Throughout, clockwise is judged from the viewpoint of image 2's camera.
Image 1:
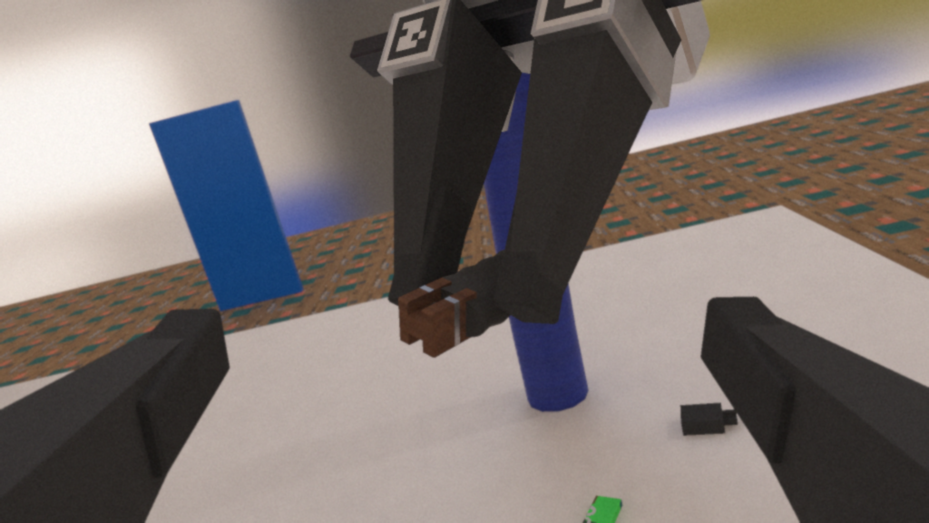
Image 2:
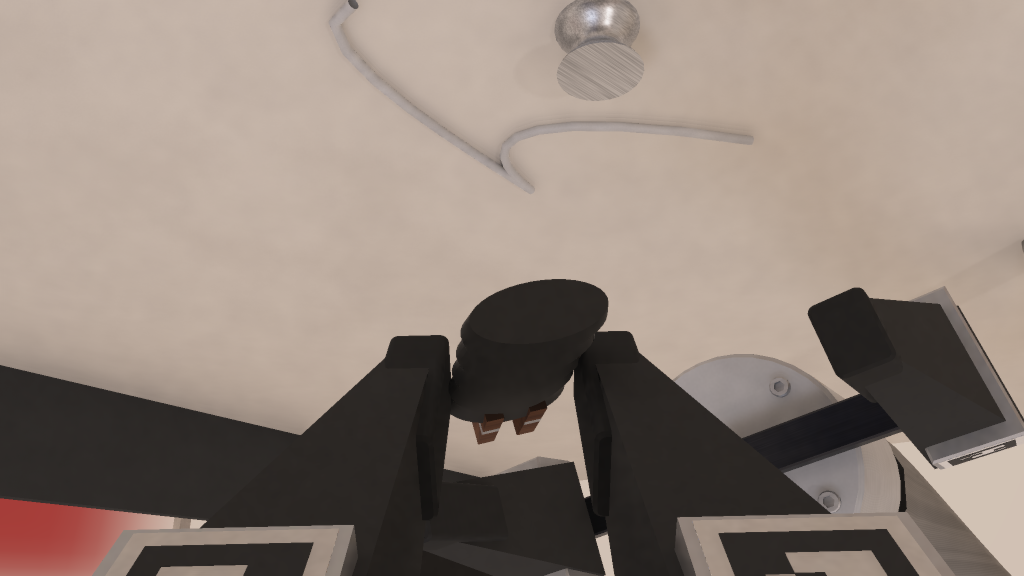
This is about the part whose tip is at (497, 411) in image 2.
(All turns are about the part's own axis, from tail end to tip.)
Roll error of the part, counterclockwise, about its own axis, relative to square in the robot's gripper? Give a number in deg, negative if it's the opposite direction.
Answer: 15
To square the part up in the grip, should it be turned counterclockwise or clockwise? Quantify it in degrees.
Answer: clockwise, 15°
